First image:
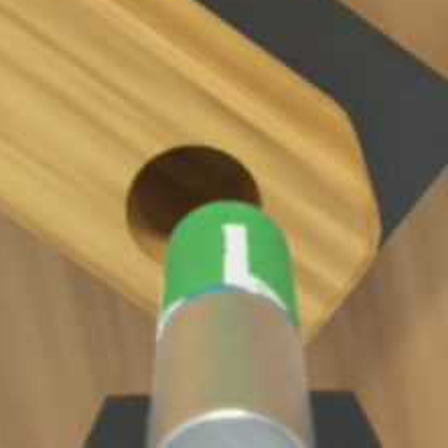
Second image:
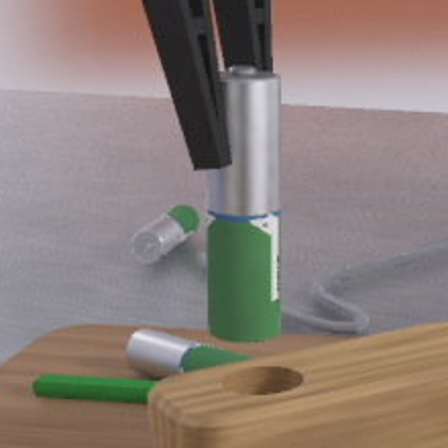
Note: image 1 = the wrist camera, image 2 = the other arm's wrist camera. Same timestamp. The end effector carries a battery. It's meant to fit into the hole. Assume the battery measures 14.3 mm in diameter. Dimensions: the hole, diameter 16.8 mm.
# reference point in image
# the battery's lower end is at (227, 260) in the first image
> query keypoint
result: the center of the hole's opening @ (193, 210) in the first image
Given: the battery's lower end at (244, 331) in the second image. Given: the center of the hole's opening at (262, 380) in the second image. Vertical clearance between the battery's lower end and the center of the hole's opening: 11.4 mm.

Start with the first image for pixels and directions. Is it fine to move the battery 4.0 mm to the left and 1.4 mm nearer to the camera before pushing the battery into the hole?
No. Swing the battery's tail end 3° further from the camera, pivoting on its leading end. Then make that move, and push it straight in.
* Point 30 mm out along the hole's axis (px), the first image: (190, 324)
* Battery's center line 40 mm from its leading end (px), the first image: (230, 435)
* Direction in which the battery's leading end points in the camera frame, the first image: [0.00, -0.13, 0.99]
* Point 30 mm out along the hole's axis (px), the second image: (256, 236)
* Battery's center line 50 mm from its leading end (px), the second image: (242, 74)
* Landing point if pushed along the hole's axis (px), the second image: (247, 385)
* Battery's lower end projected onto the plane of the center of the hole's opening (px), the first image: (226, 220)

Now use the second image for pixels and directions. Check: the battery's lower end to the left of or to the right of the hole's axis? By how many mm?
Left, 3.2 mm
